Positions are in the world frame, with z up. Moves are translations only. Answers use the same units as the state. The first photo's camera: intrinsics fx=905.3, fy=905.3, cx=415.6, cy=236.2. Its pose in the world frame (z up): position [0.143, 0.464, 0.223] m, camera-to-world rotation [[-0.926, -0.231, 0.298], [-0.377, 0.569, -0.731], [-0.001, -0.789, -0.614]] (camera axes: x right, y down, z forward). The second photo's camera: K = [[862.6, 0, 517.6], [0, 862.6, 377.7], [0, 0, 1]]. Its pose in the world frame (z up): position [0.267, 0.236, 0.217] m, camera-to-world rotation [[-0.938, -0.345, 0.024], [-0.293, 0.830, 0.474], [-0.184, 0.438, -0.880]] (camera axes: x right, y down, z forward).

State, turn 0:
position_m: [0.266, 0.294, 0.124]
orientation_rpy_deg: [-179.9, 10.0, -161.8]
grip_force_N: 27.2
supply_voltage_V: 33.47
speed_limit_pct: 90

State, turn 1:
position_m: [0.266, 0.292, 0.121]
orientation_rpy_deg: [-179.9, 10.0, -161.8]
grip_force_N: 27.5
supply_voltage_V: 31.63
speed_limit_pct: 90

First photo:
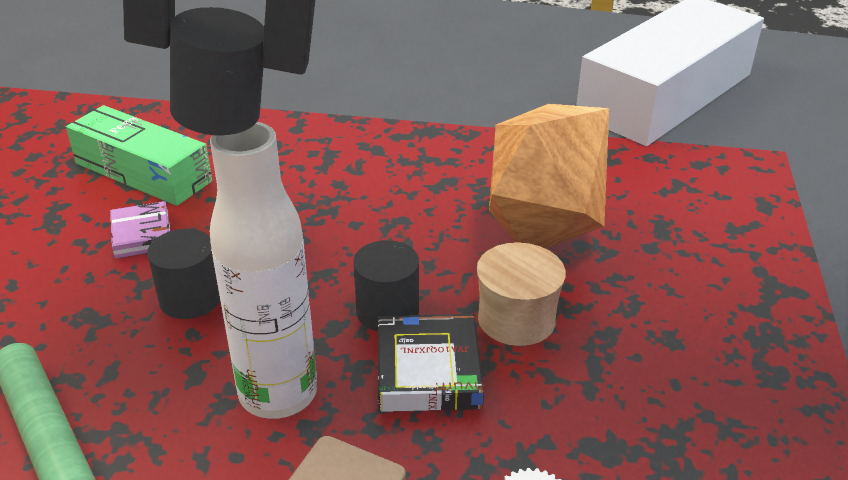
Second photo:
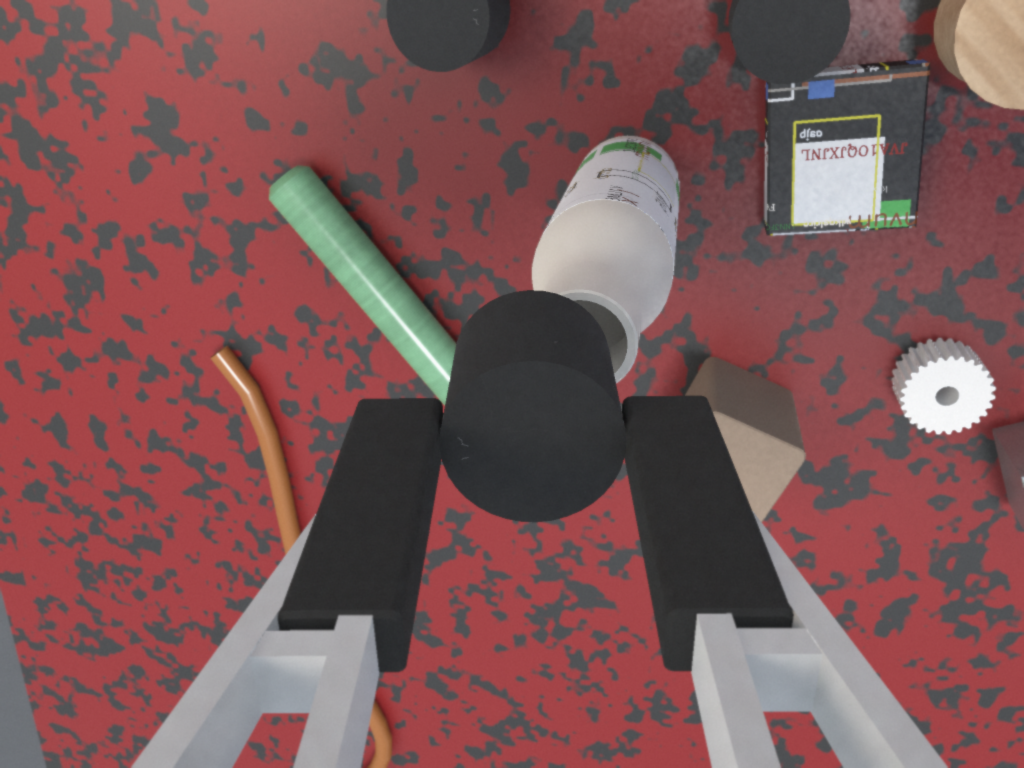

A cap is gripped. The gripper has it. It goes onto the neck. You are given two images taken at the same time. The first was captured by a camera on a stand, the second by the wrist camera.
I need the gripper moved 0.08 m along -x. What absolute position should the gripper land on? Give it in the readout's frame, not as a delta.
[0.186, 0.292, 0.121]
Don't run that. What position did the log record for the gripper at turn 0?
[0.266, 0.294, 0.124]
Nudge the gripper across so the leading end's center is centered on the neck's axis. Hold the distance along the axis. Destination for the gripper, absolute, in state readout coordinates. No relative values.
[0.260, 0.290, 0.121]
